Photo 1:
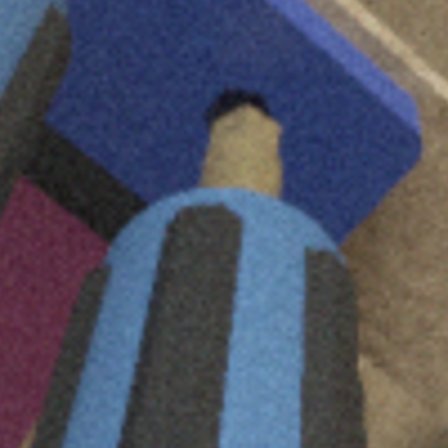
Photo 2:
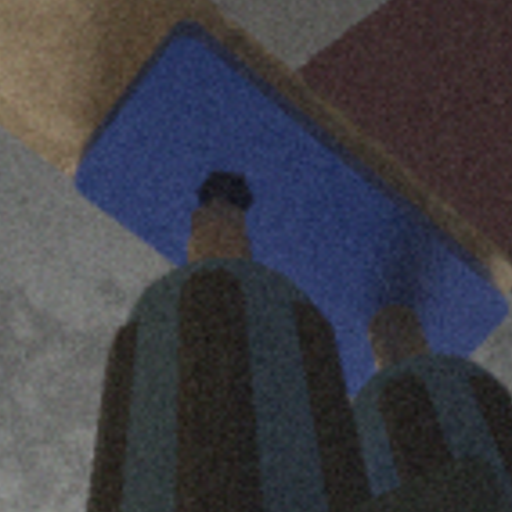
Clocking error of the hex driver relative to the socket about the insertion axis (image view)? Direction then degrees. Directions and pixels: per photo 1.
CW 21.3 deg

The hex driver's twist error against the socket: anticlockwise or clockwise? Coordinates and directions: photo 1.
The twist error is clockwise.

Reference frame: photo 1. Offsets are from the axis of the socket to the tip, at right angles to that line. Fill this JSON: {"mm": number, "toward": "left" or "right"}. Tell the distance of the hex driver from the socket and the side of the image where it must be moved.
{"mm": 1, "toward": "left"}

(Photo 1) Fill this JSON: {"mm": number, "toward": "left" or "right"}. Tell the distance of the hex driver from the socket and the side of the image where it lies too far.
{"mm": 1, "toward": "right"}

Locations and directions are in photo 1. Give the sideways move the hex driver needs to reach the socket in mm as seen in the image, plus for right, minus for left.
-1 mm

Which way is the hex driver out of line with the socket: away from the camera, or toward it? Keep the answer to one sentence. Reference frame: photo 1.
It is out of line toward the camera.

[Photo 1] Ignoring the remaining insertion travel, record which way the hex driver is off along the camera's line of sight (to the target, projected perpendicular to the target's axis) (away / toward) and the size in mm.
Toward, 1 mm
